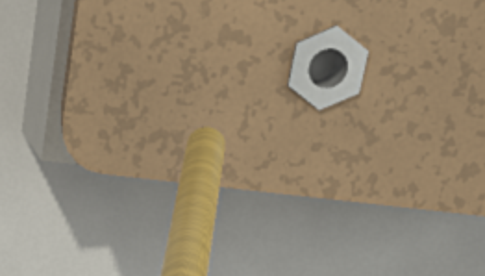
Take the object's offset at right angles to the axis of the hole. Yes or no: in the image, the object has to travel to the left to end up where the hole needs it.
No

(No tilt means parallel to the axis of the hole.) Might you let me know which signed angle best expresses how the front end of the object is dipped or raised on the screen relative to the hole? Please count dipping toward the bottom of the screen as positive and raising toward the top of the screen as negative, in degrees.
-14°

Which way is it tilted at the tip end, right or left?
right

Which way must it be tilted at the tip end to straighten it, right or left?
left

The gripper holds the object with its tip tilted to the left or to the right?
The tip is tilted to the right.

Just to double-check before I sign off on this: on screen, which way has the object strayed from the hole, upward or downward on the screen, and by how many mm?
Downward, 9.5 mm
